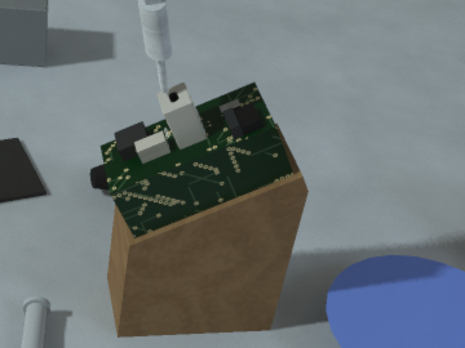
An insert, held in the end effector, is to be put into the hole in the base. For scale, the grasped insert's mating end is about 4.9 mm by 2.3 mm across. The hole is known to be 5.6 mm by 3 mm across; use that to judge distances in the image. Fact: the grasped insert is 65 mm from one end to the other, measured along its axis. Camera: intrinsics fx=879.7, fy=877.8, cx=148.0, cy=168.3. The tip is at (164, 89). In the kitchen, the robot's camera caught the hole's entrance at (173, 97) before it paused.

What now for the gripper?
Tilt the insert's rear end 14° left, pivoting on its tip. Twist it 3° clockwise, as seen from its rear end. Move the insert 1.7 mm right and 2.6 mm closer to the camera. Then push it straight in.
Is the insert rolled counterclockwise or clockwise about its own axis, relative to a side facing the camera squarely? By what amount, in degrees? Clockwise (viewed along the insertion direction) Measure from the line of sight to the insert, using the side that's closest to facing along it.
Hard to tell from this view: probably between 12° clockwise and 23° counterclockwise. A closer look or another angle would help.
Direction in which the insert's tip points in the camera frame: [0.13, 0.78, 0.62]
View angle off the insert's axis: 57°
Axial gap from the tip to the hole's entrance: 2.3 mm
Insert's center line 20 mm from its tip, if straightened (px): (142, 41)
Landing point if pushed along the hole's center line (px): (167, 95)
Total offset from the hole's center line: 3.1 mm
